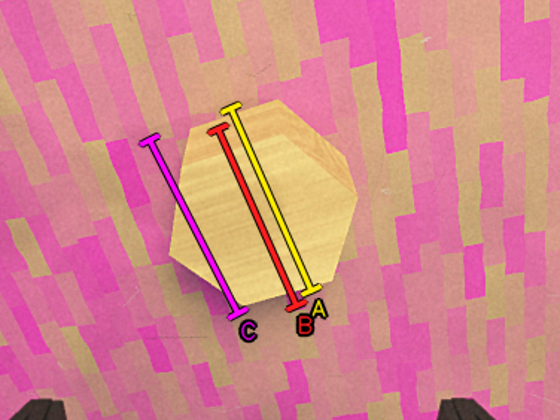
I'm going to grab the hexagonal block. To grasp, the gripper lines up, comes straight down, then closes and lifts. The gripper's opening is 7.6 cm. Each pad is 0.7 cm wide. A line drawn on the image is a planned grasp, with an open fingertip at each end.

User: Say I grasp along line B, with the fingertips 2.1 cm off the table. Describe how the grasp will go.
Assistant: It's held firmly, and lifts cleanly.
